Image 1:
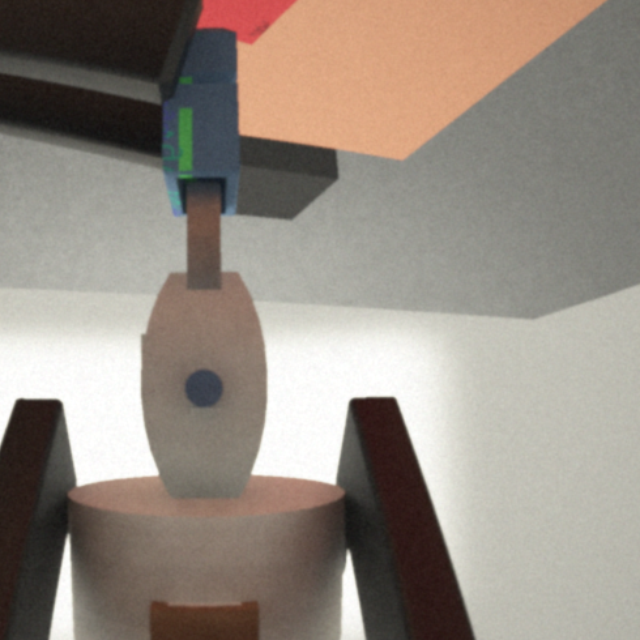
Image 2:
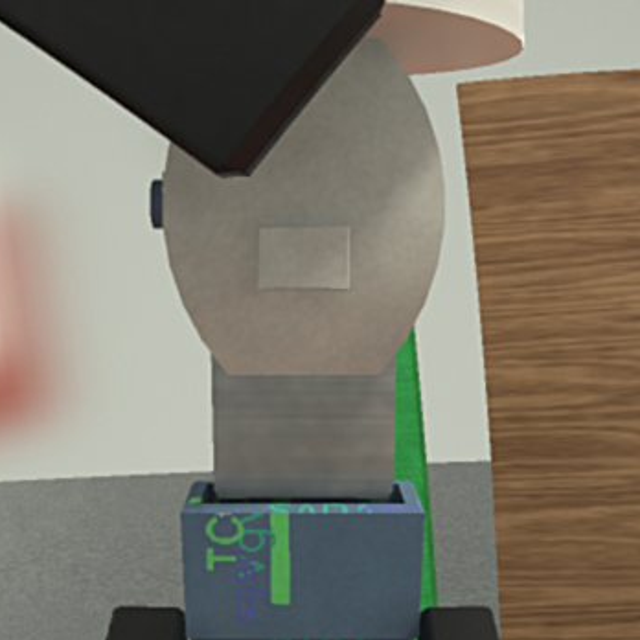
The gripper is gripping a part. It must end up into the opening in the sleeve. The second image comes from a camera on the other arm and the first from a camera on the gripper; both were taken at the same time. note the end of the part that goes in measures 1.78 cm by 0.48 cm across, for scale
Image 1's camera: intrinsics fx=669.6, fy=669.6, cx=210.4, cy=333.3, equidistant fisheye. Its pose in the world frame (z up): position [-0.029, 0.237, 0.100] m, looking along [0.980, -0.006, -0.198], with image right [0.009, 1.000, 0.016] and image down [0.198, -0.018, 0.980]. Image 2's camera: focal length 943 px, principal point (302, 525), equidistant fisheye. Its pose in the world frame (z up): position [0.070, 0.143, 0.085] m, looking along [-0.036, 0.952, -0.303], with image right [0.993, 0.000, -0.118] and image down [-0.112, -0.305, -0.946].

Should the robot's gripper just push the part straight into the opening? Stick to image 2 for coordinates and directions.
Yes. It's lined up and straight, so push it straight in.
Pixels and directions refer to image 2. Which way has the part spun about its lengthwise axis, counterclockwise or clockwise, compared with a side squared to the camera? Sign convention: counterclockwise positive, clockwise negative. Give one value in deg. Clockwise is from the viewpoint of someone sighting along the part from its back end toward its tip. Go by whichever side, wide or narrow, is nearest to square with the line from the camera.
0
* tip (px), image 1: (204, 198)
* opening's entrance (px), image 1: (202, 197)
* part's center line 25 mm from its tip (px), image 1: (205, 360)
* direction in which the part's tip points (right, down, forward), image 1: [-0.01, -1.00, 0.08]
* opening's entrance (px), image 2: (302, 493)
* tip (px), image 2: (303, 491)
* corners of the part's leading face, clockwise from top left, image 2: (222, 485), (384, 485), (388, 497), (218, 497)
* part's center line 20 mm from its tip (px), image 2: (303, 295)
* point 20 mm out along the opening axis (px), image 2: (302, 296)
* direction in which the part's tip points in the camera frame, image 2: [0.00, 0.95, 0.32]
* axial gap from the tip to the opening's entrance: 0.2 mm
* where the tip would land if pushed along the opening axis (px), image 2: (303, 492)
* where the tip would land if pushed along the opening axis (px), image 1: (204, 197)
